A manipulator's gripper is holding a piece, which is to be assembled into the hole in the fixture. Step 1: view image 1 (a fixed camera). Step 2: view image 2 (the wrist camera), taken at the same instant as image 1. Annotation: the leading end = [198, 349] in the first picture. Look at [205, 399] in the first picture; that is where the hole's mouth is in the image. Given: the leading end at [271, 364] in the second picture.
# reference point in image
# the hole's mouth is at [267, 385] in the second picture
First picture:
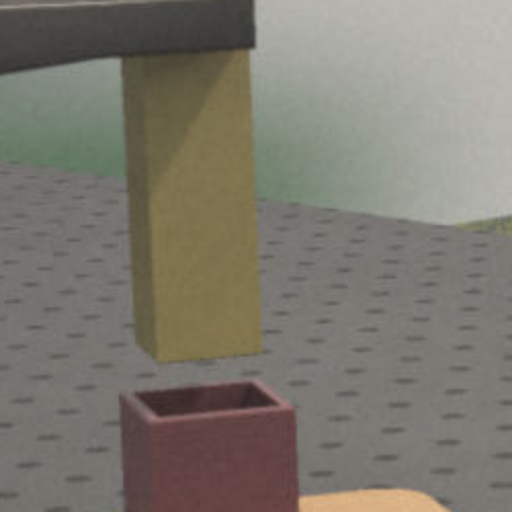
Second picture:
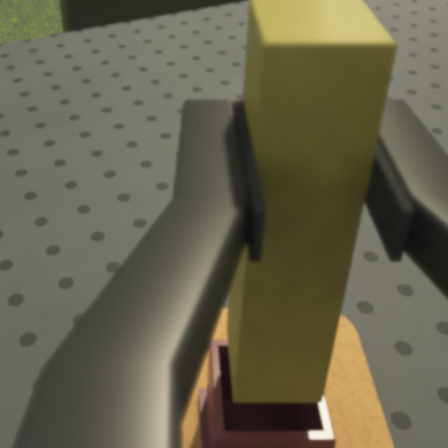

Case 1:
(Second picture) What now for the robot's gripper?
It's lined up and straight, so slide it straight in.
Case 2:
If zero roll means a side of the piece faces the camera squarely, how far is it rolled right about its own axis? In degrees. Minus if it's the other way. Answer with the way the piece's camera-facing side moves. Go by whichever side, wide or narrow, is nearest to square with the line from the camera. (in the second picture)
15
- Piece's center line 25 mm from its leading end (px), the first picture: [191, 212]
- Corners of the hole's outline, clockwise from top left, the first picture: [132, 392], [251, 381], [281, 405], [158, 417]
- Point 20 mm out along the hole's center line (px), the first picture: [201, 289]
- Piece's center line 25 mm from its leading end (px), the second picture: [281, 287]
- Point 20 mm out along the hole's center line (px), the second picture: [275, 328]
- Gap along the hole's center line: 9.1 mm
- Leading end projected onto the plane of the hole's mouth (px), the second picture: [268, 389]
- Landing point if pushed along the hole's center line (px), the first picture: [200, 399]
